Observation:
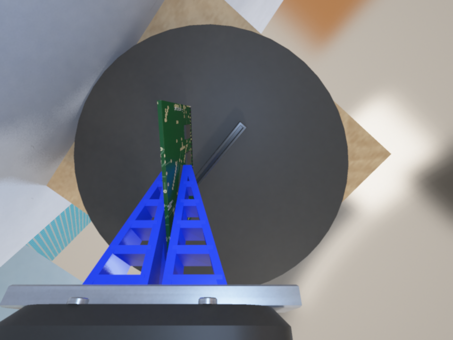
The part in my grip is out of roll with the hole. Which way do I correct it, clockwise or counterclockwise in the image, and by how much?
Clockwise, by 39°.
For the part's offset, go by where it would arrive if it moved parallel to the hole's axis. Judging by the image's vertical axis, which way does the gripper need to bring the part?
Down
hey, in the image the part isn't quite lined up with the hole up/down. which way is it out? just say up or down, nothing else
up
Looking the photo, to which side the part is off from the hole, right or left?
Left
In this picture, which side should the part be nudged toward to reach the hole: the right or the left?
It should be nudged toward the right.
